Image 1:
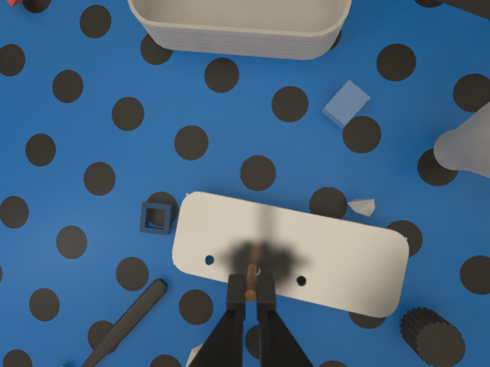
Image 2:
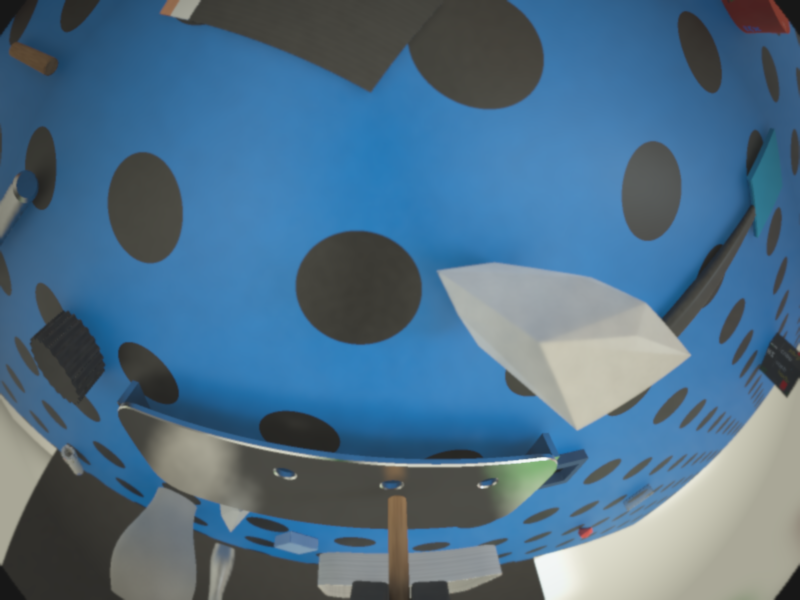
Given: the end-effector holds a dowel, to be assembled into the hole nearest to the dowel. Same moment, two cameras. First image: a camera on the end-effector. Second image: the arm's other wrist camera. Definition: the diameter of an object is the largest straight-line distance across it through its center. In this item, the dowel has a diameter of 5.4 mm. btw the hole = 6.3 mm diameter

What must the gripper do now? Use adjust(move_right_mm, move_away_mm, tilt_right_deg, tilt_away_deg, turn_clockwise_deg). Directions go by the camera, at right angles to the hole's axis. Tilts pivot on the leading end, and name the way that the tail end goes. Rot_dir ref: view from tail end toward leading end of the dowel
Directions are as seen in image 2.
adjust(-1.3, -3.2, 2, -3, 0)
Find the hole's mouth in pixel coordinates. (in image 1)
[254, 270]
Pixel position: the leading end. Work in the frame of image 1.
[252, 267]
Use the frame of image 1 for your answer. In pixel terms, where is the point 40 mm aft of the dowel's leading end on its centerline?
[251, 292]
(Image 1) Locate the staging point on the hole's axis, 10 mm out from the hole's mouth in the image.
[253, 276]
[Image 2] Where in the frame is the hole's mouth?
[391, 485]
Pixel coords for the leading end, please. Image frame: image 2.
[397, 498]
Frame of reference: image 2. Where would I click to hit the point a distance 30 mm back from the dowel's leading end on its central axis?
[399, 593]
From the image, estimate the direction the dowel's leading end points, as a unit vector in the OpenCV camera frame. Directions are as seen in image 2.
[-0.02, -0.52, 0.86]
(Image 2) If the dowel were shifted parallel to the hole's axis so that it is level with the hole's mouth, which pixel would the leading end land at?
[396, 489]
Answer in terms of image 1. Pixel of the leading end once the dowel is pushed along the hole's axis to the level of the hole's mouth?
[252, 265]
